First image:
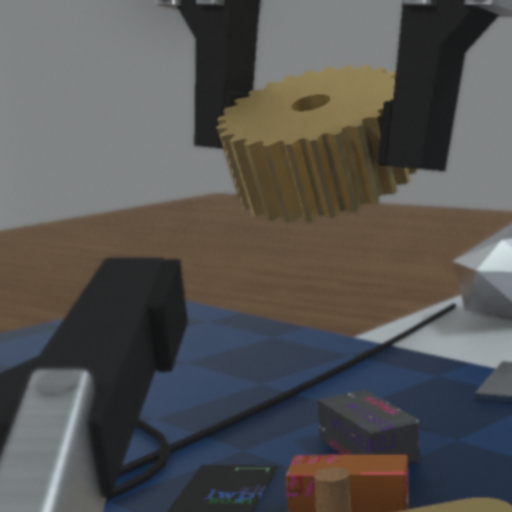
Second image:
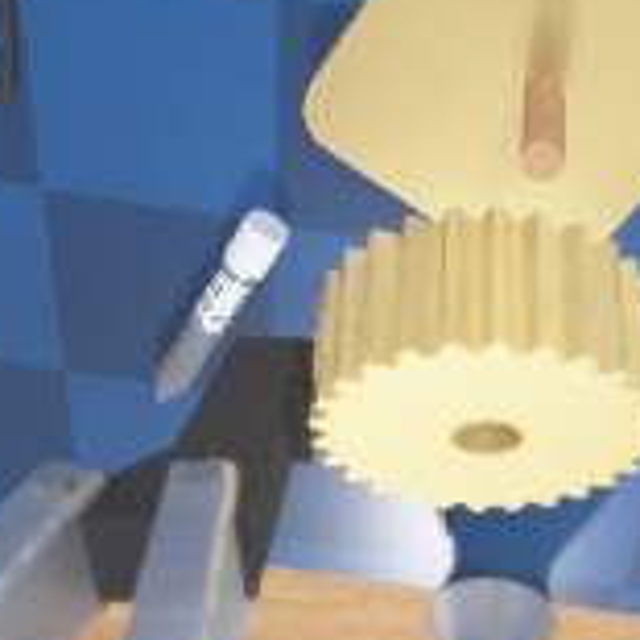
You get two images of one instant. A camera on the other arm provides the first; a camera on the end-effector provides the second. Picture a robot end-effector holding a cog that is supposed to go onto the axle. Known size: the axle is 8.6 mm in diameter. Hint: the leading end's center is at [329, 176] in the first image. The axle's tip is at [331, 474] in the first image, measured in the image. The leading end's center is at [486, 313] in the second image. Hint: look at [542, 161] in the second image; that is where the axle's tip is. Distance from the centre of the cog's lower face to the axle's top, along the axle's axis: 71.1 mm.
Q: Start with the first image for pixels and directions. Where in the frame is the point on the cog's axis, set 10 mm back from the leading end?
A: [319, 138]
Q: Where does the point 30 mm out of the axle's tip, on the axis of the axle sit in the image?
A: [325, 356]
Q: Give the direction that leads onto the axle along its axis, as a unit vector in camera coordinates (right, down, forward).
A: [0.03, 0.97, 0.25]
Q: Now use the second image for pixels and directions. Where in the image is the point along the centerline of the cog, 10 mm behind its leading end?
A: [486, 376]
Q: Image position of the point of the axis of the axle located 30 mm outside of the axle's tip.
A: [539, 243]
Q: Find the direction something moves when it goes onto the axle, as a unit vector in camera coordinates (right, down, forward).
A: [0.04, -0.64, 0.77]
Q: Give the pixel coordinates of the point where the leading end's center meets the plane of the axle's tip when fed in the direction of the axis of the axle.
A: [506, 92]
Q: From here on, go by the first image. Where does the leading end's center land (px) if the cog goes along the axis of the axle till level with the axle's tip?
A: [342, 450]
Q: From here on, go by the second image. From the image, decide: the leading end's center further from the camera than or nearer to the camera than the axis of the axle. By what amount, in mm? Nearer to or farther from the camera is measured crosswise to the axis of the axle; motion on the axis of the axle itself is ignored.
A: 14 mm nearer
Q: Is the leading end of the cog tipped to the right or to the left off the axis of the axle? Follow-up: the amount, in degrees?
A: 4° left
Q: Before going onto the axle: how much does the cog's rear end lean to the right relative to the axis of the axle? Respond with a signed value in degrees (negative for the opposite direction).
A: 4
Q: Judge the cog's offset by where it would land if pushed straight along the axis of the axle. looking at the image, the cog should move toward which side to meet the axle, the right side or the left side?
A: the right side
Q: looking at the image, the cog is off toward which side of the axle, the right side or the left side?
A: the left side
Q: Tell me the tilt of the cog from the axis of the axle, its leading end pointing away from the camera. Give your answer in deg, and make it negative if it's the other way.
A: -21
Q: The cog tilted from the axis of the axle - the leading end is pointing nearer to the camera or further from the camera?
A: nearer
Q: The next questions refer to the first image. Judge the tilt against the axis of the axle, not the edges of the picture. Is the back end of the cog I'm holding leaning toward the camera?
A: Yes.
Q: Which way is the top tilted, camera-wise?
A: Toward the camera.
